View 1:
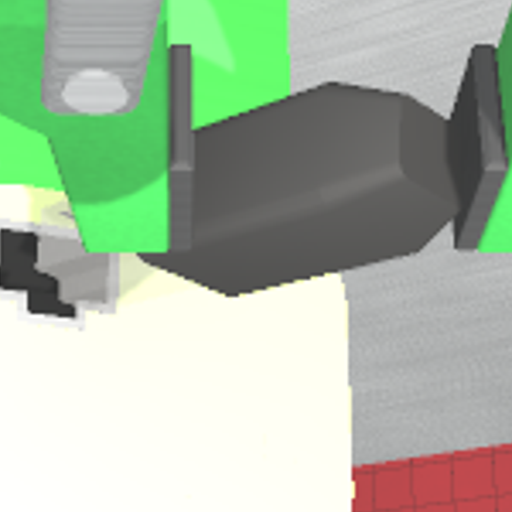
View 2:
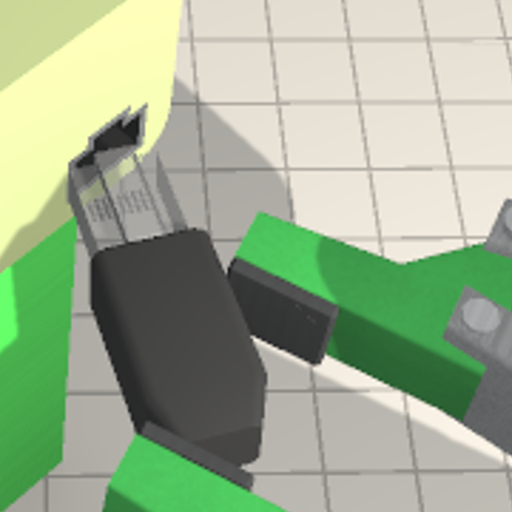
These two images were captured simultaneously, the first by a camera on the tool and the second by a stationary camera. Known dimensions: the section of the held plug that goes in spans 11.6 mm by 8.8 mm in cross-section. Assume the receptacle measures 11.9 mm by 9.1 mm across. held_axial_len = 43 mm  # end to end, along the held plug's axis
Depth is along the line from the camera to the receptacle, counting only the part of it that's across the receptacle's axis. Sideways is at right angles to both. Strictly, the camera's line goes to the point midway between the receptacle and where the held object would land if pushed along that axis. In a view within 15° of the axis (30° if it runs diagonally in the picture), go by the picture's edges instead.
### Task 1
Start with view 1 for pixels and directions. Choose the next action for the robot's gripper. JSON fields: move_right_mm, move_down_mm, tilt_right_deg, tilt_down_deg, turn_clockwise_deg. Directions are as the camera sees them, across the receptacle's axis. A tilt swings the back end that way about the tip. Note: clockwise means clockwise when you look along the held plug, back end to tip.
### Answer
{"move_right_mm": -1.9, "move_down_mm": 0.1, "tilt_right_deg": -28, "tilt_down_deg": -5, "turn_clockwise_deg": 0}

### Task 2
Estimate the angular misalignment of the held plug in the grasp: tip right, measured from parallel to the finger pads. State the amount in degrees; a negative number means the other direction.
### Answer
-47
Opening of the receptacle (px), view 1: (53, 266)
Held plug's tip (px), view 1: (79, 256)
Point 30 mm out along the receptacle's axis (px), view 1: (141, 130)
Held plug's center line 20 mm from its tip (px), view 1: (225, 213)
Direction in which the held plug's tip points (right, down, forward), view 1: [-0.73, 0.15, 0.67]
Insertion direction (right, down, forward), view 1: [-0.32, 0.32, 0.89]
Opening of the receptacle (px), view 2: (106, 153)
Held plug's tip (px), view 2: (112, 176)
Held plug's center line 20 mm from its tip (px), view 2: (159, 297)
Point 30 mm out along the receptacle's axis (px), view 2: (277, 299)
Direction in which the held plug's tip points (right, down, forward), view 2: [-0.27, -0.64, 0.72]
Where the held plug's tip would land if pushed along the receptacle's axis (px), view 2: (96, 162)
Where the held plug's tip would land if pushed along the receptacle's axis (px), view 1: (71, 267)

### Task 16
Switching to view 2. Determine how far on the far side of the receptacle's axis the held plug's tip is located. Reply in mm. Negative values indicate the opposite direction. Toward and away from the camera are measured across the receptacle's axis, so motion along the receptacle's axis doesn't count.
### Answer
-0.8

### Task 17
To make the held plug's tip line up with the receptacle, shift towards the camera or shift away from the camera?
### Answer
Away
